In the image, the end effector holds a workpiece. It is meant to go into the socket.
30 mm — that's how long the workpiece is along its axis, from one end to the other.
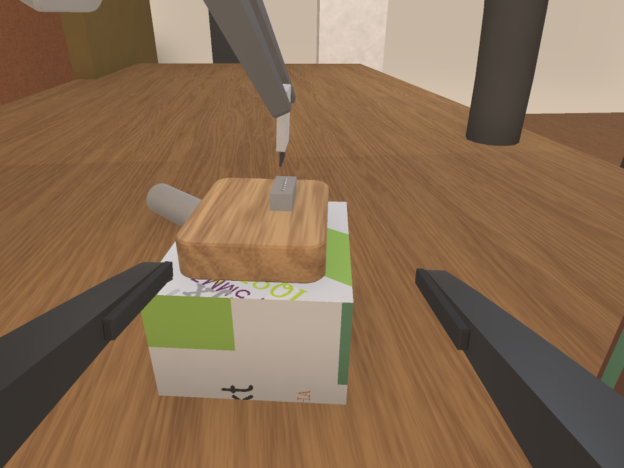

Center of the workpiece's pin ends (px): (282, 161)
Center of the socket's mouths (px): (283, 184)
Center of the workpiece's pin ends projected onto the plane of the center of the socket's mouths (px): (282, 183)
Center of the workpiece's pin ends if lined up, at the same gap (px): (283, 162)
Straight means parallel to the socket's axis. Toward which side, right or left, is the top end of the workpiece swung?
right
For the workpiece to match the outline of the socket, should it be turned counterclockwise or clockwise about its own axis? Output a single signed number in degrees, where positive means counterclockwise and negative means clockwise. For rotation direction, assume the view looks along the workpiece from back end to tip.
0
